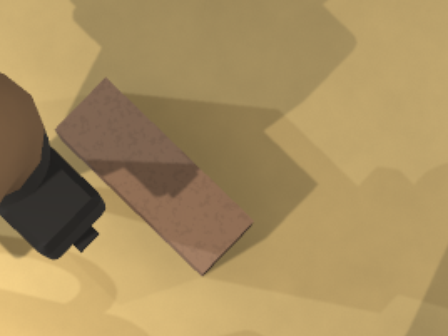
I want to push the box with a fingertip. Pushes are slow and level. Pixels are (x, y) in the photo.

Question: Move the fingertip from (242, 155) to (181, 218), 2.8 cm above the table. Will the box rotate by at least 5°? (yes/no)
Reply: yes
